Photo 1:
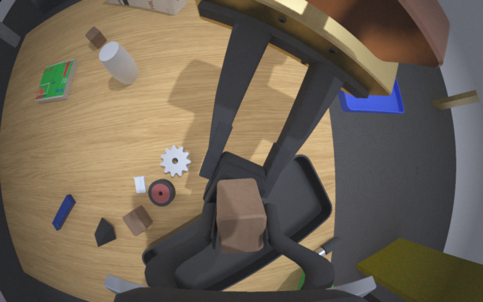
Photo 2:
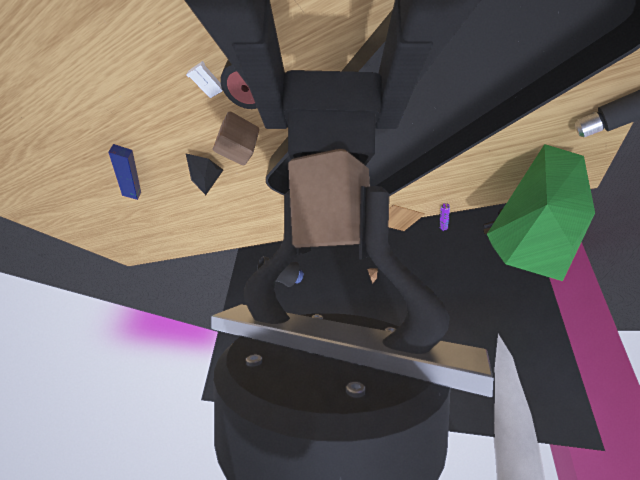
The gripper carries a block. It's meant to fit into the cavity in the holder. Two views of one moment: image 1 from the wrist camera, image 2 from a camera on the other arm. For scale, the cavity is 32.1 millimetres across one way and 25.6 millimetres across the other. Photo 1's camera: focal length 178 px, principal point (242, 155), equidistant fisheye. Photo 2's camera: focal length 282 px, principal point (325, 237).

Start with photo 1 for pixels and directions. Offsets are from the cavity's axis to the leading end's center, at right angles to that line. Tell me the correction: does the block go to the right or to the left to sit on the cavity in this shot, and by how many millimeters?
To the left, 2.7 millimeters
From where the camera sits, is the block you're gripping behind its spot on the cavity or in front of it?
In front
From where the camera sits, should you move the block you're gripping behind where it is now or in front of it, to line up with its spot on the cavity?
Behind
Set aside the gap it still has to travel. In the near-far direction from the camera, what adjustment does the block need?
Move it farther from the camera.
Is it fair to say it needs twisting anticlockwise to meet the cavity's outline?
No
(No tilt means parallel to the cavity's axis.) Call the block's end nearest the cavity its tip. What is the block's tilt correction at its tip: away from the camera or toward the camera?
The tip needs 2° toward the camera.
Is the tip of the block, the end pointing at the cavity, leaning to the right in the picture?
No
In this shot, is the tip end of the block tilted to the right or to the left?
It's tilted to the left.
